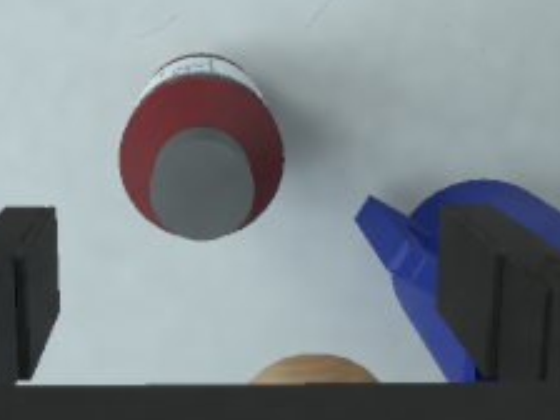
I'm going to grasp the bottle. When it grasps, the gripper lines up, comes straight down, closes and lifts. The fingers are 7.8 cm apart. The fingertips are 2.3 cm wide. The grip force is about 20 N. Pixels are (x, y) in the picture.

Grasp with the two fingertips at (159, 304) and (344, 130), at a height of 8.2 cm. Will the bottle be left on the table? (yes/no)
yes
